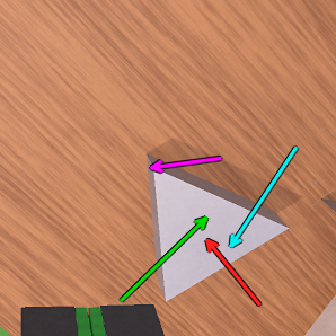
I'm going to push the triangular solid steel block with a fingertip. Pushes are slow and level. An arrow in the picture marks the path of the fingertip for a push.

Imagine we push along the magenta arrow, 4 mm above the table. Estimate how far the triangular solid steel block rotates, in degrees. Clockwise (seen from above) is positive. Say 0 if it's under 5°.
-19
